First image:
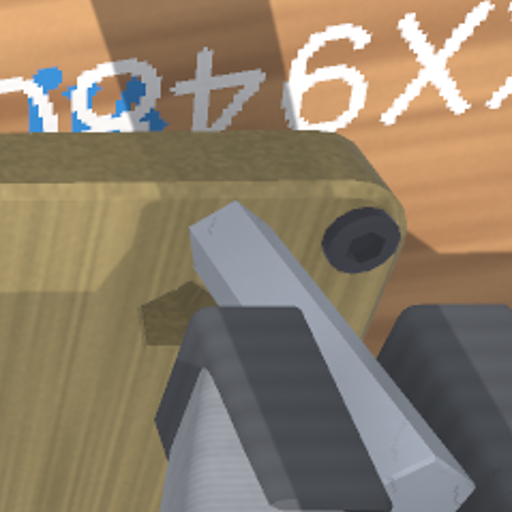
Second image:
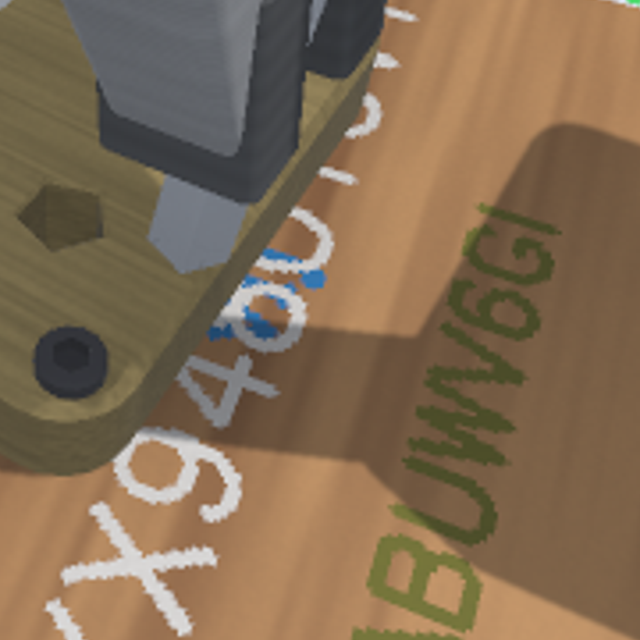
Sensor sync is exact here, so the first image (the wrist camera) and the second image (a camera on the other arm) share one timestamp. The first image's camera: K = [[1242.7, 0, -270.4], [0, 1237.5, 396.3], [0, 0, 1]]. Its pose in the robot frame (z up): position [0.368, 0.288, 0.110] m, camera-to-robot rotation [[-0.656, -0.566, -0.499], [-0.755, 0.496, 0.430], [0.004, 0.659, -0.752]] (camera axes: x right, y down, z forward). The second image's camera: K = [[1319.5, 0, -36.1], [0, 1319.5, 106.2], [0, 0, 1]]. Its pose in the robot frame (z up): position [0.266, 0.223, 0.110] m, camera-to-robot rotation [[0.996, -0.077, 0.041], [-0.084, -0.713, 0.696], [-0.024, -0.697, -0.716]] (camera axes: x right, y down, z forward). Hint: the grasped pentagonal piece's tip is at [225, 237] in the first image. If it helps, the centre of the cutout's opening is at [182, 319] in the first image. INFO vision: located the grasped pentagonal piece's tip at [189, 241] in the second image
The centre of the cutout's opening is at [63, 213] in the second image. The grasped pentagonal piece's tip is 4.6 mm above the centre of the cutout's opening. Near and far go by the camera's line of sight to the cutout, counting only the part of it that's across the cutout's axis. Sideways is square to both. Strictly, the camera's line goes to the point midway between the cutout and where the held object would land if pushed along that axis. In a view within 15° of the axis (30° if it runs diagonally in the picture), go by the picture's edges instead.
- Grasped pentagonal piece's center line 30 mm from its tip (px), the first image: [368, 434]
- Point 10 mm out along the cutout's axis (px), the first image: [211, 384]
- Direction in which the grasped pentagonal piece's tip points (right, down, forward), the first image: [-0.01, -0.57, 0.82]
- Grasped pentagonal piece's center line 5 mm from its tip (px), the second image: [199, 209]
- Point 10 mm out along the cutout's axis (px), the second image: [67, 143]
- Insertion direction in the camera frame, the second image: [0.02, 0.70, 0.72]
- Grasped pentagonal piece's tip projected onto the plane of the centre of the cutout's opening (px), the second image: [184, 272]
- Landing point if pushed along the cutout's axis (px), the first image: [210, 209]
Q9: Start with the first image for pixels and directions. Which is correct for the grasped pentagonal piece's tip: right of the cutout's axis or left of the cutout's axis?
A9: Right
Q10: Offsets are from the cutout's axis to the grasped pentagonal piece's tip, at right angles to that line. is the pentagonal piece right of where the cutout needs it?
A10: yes
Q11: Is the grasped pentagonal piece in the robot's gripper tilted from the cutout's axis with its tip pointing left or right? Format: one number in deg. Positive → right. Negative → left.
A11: -4
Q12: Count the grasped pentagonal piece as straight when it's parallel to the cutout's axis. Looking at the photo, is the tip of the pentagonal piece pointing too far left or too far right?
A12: It's pointing too far left.
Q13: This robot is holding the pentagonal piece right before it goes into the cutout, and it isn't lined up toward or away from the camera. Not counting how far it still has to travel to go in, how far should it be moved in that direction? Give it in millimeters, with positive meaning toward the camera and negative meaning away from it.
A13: -11.2 mm
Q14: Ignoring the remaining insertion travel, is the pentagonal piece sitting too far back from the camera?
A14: No.
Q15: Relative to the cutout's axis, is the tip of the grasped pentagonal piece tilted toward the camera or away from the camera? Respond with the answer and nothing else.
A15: Away
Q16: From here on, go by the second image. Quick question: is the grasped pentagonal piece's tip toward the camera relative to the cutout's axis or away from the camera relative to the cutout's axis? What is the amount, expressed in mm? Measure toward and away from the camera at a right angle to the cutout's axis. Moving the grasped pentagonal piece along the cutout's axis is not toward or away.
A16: Toward, 5.5 mm
